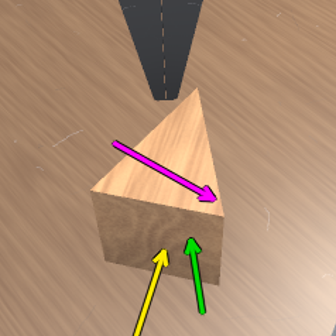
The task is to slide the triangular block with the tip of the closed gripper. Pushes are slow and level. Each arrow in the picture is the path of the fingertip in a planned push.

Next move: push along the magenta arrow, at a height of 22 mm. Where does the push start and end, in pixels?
From (114, 143) to (212, 198)

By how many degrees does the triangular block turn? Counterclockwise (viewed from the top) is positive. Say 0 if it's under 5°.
-55
